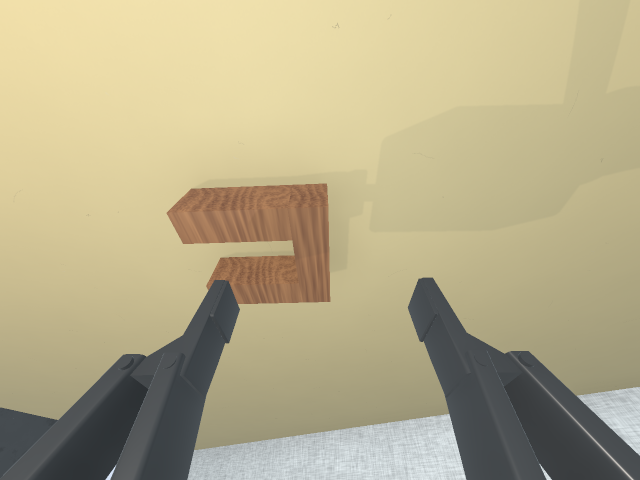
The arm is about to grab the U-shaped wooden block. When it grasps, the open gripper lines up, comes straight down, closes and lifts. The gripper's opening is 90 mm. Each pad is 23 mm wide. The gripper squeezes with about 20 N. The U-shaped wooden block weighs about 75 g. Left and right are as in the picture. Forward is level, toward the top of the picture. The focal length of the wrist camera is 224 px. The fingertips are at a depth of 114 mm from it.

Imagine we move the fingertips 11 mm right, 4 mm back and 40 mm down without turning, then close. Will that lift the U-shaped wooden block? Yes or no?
Yes

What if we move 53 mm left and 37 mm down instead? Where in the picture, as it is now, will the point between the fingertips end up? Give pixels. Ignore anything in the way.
(239, 246)

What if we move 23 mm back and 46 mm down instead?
(322, 263)
